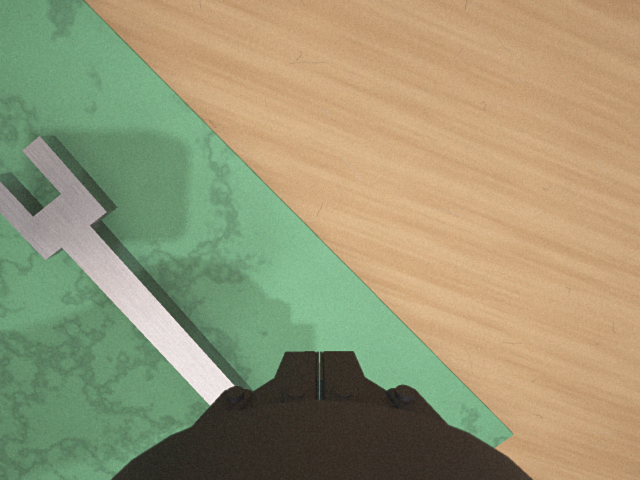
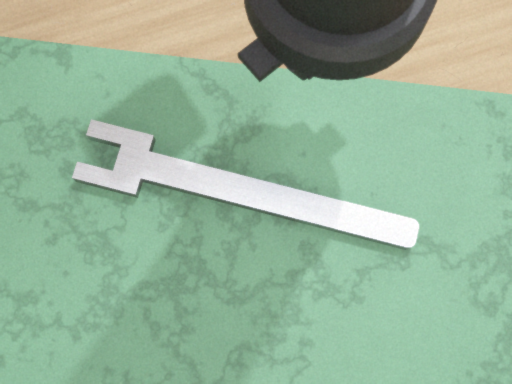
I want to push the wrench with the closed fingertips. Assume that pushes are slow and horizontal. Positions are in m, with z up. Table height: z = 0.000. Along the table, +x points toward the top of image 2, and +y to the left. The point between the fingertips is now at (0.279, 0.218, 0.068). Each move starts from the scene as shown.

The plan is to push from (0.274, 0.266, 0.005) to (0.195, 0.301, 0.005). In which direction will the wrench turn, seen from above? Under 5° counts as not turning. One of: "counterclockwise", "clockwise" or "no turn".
counterclockwise

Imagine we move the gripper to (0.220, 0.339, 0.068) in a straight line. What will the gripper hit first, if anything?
Nothing

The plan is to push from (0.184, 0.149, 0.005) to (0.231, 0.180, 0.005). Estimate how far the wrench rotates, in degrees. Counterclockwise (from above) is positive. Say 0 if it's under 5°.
16

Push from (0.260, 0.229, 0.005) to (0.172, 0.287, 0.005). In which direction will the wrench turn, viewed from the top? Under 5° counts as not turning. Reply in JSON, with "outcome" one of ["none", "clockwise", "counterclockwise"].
{"outcome": "clockwise"}

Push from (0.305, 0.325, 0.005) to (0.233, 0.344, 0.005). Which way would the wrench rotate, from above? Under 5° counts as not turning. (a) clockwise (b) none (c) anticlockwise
c

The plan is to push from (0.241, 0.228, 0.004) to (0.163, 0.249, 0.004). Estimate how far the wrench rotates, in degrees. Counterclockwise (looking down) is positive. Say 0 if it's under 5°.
-40

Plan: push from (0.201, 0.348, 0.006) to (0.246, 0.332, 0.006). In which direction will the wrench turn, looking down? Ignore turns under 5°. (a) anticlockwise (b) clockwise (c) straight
b

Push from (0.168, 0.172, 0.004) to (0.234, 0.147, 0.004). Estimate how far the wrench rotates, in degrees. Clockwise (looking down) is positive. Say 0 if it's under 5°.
-20

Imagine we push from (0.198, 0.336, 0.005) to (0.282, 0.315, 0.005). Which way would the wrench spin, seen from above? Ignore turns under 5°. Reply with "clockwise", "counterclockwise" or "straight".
clockwise

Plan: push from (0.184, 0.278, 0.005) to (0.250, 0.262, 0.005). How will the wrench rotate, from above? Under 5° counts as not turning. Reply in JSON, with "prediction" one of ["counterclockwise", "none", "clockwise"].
{"prediction": "clockwise"}
